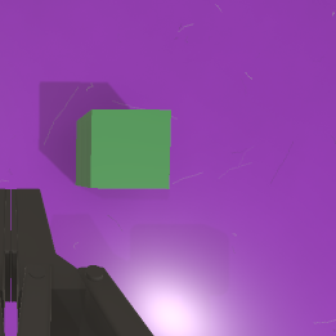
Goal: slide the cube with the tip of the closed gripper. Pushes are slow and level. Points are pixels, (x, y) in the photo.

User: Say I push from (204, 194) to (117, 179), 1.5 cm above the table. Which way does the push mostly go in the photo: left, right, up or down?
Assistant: left

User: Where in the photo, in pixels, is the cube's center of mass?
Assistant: (118, 151)

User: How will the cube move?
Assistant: It slides, and turns clockwise by about 40° (seen from above).
